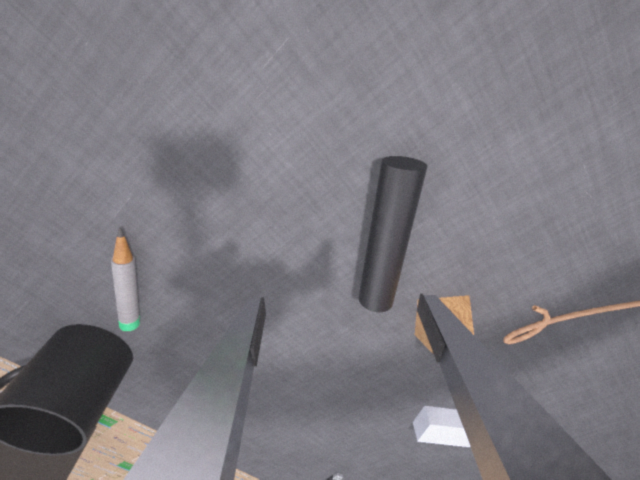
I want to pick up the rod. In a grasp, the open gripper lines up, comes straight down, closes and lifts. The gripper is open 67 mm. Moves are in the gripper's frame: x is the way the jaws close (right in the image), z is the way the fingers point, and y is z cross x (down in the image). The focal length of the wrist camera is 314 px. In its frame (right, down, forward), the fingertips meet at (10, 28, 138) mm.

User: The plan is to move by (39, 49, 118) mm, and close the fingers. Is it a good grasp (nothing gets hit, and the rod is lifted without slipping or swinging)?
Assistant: Yes

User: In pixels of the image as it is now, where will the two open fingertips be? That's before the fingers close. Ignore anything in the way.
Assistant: (336, 248) and (416, 246)

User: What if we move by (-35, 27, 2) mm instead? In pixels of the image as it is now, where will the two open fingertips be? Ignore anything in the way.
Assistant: (199, 344) and (337, 341)

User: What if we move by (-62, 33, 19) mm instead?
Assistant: (161, 328) and (285, 325)
